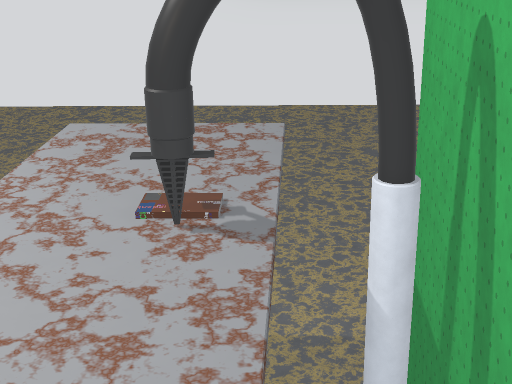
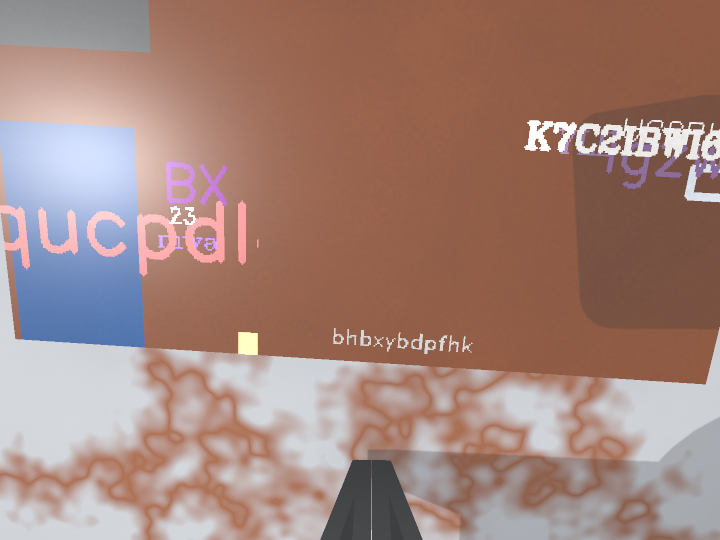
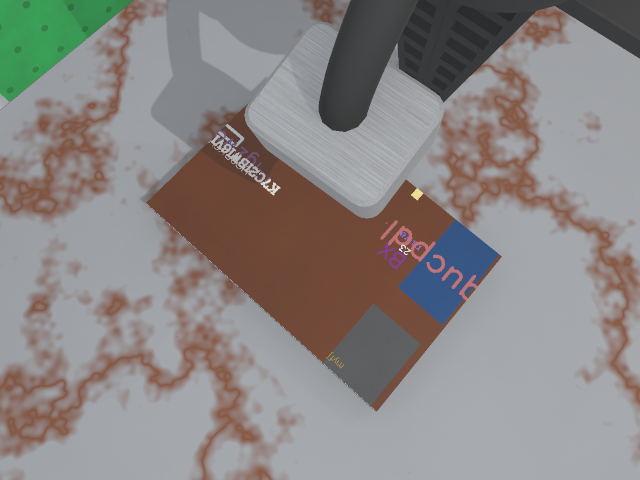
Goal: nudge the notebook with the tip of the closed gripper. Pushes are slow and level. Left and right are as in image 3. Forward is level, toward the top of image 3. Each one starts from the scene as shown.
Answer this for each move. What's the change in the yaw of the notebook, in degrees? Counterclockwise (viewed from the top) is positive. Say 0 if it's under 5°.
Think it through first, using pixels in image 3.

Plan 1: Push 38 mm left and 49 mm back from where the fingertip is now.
Center of mass: (322, 232)
Path: (413, 118) to (340, 209)
The line of the push goes through the center of mass.
That leaves almost no lever to turn it.
Answer: 0

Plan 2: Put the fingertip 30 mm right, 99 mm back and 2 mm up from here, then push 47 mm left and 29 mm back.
Center of mass: (322, 232)
Path: (488, 311) to (388, 375)
Looking along the push, its line passes 72 mm left of the center of mass.
Pushing on the left turns it clockwise.
Answer: -10
